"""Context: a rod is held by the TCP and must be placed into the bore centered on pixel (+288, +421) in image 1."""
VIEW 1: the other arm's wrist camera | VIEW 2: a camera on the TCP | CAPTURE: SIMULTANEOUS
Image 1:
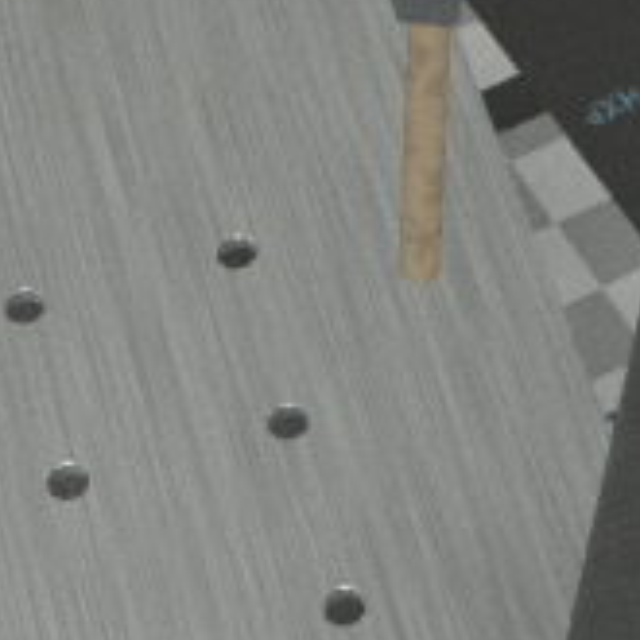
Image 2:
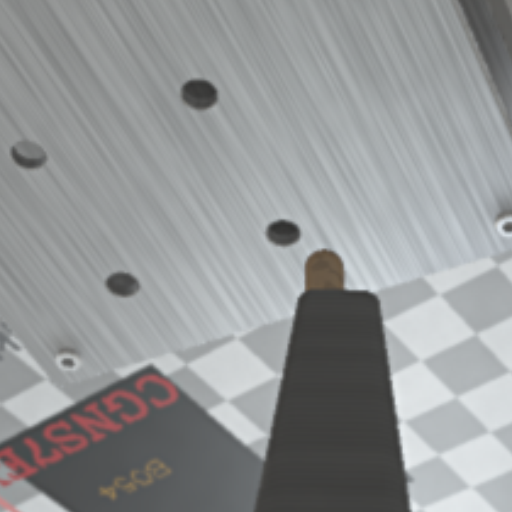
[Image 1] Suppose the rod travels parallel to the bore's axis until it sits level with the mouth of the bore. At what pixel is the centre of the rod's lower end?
(432, 434)
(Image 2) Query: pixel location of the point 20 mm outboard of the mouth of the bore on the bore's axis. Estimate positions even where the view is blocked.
(183, 193)
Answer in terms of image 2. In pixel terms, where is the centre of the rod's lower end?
(324, 265)
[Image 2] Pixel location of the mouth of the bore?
(199, 94)
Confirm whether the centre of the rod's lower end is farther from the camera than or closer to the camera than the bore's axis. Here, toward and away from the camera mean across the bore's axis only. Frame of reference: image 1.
Closer
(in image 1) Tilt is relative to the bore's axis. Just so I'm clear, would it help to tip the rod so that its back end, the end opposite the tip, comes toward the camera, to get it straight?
Yes
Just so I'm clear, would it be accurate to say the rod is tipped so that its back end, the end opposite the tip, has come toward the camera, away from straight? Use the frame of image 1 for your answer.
No
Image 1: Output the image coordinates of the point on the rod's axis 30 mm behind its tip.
(429, 32)
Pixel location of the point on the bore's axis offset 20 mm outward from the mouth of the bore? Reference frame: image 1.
(272, 323)
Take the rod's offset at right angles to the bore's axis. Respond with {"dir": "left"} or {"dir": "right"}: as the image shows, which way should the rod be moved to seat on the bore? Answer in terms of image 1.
{"dir": "left"}
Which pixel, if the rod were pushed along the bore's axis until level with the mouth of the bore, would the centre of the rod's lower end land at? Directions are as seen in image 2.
(330, 98)
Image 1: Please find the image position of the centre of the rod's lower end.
(418, 274)
